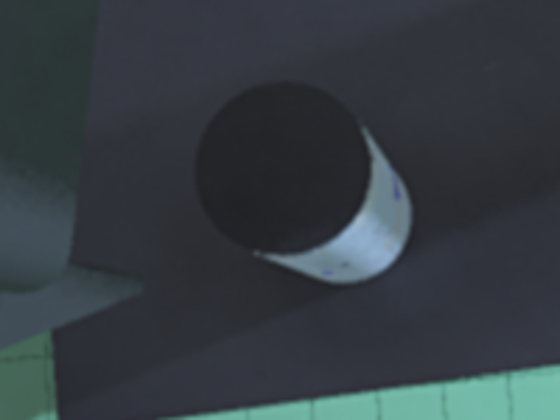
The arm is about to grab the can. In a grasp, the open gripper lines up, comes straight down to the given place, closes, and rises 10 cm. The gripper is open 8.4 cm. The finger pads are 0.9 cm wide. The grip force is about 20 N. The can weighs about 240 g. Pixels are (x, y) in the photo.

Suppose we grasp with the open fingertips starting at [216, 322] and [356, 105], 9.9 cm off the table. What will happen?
It's held firmly, and lifts cleanly.
